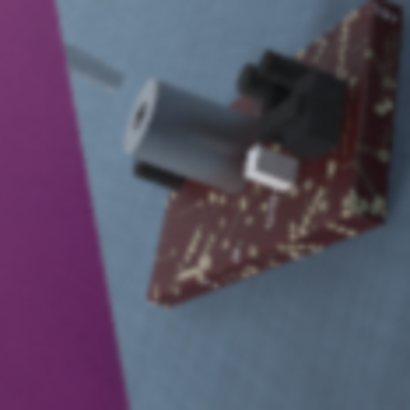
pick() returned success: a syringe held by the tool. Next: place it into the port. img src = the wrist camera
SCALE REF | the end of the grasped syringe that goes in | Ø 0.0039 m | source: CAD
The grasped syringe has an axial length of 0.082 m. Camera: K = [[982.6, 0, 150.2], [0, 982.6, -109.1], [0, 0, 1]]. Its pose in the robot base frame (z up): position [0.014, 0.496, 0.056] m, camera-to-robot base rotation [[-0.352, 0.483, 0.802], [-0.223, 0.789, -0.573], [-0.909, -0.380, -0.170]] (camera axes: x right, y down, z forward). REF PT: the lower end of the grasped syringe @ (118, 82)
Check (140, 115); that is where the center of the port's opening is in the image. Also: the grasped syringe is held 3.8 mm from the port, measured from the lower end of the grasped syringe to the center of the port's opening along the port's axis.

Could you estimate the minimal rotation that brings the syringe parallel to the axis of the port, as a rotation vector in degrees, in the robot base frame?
[-2, 7, 0]
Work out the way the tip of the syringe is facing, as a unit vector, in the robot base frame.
[0.13, 0.03, -0.99]
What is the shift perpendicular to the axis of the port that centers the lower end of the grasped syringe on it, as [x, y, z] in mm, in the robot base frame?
[-2.1, 4.5, 0.0]
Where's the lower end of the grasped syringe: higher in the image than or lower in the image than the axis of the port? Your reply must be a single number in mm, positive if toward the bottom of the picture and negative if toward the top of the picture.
-3.3
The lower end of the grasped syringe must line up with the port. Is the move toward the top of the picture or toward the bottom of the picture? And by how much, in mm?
3.3 mm down
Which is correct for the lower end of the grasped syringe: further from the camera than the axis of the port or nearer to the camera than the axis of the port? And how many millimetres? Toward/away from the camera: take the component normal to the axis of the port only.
3.7 mm further
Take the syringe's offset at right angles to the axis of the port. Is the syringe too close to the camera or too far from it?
Too far
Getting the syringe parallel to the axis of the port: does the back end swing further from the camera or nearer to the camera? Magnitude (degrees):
Hard to tell from this view: somewhere between 18° nearer and 13° further. A closer look or another angle would help.
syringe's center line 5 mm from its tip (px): (89, 68)
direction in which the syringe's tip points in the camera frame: [0.85, 0.46, 0.25]
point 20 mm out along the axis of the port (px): (9, 66)
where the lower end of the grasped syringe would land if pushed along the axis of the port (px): (142, 91)
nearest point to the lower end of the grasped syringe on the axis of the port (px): (115, 106)
